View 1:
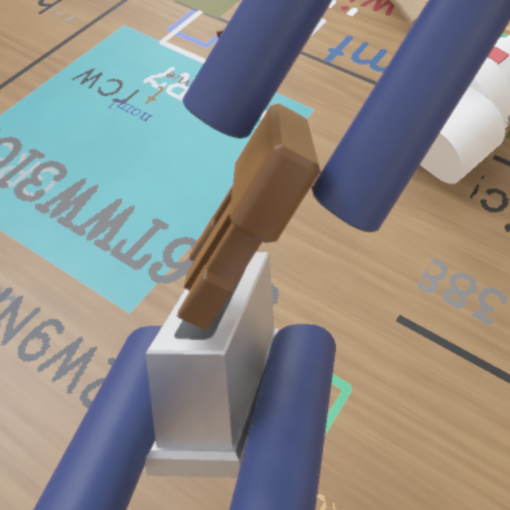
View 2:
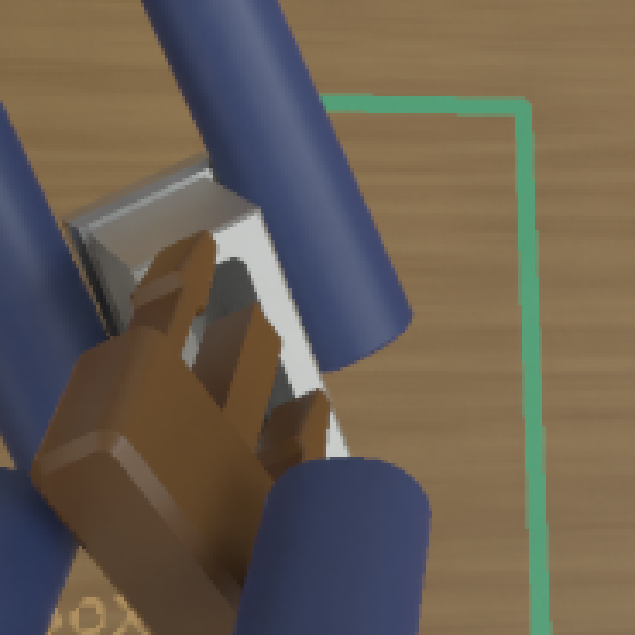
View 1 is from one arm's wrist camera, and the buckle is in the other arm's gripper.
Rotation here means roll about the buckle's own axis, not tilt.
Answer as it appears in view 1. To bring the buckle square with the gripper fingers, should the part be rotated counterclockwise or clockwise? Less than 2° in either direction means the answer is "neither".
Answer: Clockwise

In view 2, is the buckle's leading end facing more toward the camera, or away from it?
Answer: Away
